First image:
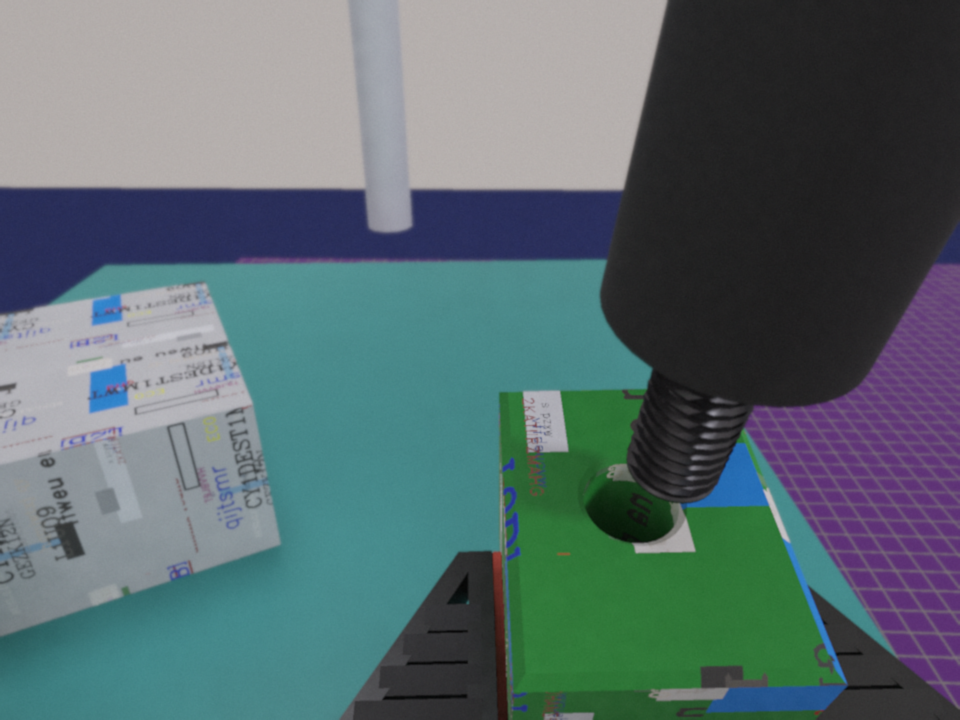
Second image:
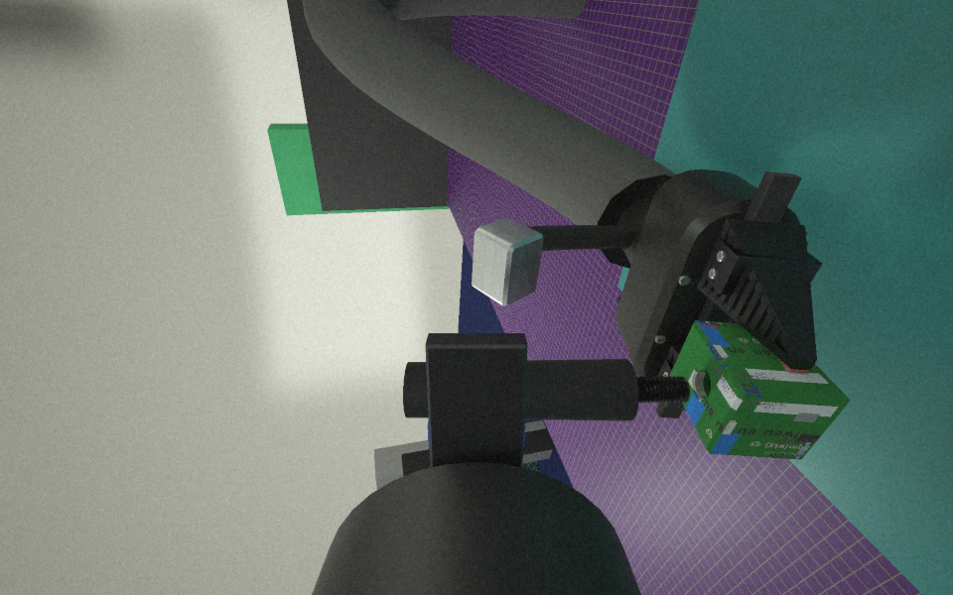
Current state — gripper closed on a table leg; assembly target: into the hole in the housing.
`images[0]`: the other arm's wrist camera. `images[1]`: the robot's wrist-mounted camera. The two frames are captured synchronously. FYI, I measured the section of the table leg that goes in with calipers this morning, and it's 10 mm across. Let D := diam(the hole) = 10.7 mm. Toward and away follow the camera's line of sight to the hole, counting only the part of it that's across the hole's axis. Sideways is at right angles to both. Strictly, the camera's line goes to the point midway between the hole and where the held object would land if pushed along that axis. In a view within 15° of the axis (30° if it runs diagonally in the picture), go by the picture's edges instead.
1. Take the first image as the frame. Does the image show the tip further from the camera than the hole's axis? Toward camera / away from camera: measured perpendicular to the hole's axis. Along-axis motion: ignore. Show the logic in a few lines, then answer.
The first image: tip at (670, 467), hole at (631, 497)
The second image: tip at (683, 389), hole at (701, 383)
Let g be the gap along the axis, d the offset away from the first image's camera, and s the offset to the right in the first image
s ≈ 3.1 mm
In the first image it looks 4.2 mm out along the axis: 0.59 g + 0.8 d - 0.03 s = 4.2
In the second image it looks 5.8 mm out along the axis: 0.86 g - 0.2 d + 0.46 s = 5.8
Solving: g = 5.4 mm, d = 1.4 mm
Final answer: yes
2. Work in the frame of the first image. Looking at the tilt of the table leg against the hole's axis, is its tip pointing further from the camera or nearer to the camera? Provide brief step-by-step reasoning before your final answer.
If it were straight, the table leg would be seen about 40° from end-on
It's seen about 43° from end-on
Its tail end leans 43 - 40 = 3° further from the camera, so its tip points nearer to the camera
Final answer: nearer
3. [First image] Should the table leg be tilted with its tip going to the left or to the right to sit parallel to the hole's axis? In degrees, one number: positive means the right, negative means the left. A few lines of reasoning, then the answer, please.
Tip at (670, 467)
30 mm back along its center line: (767, 220)
If it were straight, that would be at (742, 224)
The difference has a component of 24.4 px to the right
At about 13.98 px/mm, that's 24.4 / 13.98 = 1.7 mm
Its tail end leans asin(1.7 / 30) = 3° that way, so its tip points to the left
Final answer: 3
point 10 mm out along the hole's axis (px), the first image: (645, 440)
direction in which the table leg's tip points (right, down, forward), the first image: [-0.05, 0.74, 0.67]
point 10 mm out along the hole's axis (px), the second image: (674, 382)
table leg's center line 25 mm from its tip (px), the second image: (616, 389)
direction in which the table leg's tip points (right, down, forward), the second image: [1.00, 0.00, 0.00]
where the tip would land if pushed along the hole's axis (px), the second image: (697, 390)
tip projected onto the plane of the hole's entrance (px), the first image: (662, 497)
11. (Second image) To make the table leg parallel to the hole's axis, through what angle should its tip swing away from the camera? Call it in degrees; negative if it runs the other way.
2
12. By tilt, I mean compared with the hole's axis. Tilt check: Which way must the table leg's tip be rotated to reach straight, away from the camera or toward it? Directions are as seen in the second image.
The tip must be rotated 2° away from the camera.
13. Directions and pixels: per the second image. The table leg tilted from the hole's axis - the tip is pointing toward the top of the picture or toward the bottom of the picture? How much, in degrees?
up, 4°
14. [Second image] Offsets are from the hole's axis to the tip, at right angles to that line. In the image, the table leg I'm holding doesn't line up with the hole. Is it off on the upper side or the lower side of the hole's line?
lower
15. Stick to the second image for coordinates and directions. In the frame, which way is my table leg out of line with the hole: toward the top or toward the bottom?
bottom
